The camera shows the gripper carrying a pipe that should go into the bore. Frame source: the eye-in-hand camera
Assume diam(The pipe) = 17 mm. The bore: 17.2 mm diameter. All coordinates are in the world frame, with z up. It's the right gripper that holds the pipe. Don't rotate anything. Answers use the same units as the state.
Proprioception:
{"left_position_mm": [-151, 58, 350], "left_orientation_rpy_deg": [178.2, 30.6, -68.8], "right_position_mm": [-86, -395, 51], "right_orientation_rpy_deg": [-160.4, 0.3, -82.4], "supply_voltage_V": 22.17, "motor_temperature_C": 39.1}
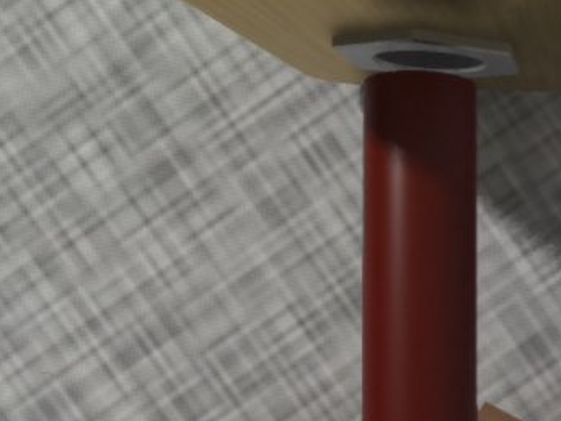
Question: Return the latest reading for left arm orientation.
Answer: [178.2, 30.6, -68.8]
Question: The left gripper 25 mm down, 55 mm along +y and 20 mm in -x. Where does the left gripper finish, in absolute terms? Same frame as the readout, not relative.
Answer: [-171, 113, 325]
